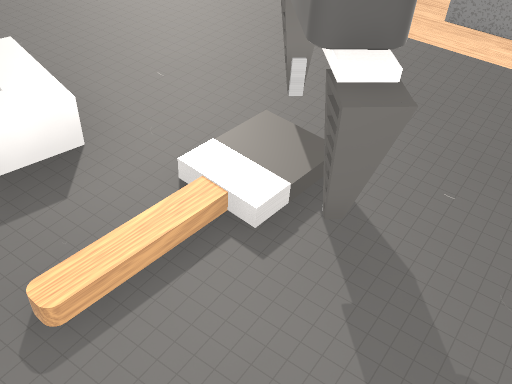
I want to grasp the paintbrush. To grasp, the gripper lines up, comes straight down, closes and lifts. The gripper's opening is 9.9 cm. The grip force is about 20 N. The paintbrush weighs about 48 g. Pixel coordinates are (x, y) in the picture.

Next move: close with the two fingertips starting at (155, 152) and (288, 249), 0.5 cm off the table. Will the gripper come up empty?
No.
